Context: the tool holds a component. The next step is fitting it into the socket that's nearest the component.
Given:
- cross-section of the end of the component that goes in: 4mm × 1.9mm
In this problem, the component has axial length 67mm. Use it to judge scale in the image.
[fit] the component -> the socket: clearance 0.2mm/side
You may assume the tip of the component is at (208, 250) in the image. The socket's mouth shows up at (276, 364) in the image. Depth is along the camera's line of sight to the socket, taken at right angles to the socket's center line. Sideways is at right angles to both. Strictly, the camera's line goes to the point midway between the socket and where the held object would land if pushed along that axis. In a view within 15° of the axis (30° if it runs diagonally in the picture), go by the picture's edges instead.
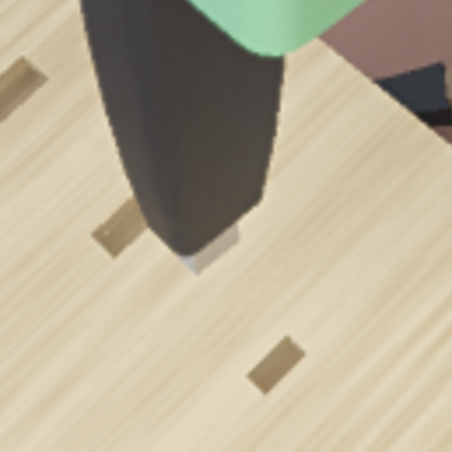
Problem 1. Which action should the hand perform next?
Tilt the component's back end 12° left, pivoting on its tip. Move the component 2 mm to the near side. Then guide it straight in.
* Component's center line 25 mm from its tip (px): (190, 22)
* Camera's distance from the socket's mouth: 14.7 cm
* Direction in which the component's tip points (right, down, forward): [0.09, 0.71, 0.70]
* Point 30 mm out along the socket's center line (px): (178, 180)
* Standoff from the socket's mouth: 17 mm
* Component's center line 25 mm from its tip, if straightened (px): (109, 66)
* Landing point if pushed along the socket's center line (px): (262, 350)
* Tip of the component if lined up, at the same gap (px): (224, 265)
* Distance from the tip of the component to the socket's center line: 2 mm
